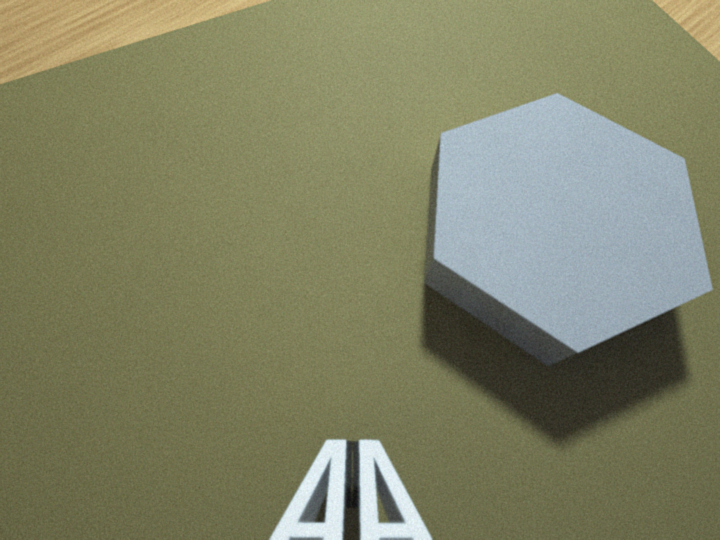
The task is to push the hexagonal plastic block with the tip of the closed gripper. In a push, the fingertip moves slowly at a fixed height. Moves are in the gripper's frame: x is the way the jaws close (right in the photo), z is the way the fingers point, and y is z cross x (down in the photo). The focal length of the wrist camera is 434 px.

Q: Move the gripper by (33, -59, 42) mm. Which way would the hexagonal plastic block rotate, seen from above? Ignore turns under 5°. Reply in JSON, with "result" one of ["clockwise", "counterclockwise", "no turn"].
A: {"result": "clockwise"}
